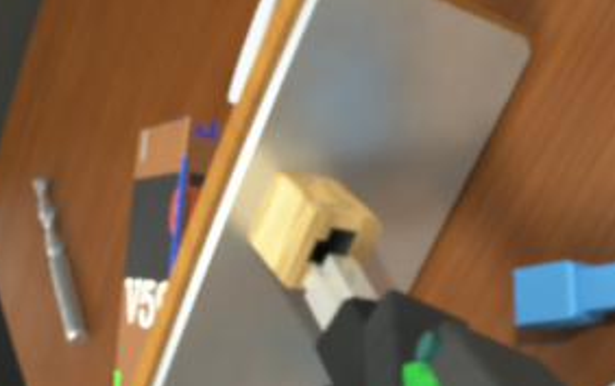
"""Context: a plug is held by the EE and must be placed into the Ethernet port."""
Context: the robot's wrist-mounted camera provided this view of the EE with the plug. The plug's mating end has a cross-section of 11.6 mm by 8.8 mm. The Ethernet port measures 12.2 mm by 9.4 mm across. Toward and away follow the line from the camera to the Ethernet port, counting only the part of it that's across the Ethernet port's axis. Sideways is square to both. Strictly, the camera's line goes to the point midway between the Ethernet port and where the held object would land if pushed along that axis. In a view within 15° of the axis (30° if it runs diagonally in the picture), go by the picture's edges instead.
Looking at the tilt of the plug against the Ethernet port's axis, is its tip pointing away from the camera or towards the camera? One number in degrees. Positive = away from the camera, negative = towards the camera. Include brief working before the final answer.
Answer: If it were straight, the plug would be seen about 45° from end-on
It's seen about 48° from end-on
Its back end leans 48 - 45 = 3° away from the camera, so its tip points towards the camera
Answer: -3

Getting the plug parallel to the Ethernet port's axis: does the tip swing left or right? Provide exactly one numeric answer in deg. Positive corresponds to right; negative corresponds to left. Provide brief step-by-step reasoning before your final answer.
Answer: Tip at (329, 276)
10 mm back along its center line: (346, 308)
If it were straight, that would be at (352, 302)
The difference has a component of 7.8 px left
At about 4.87 px/mm, that's 7.8 / 4.87 = 1.6 mm
Its back end leans asin(1.6 / 10) = 9° that way, so its tip points right
Answer: -9

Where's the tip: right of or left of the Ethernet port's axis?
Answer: left

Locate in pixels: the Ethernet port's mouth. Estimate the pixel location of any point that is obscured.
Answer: (333, 253)

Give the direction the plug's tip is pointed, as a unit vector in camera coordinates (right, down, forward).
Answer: [-0.37, -0.73, 0.58]

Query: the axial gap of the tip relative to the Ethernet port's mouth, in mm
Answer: 2.2 mm

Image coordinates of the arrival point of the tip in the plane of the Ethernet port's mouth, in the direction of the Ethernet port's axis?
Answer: (324, 270)
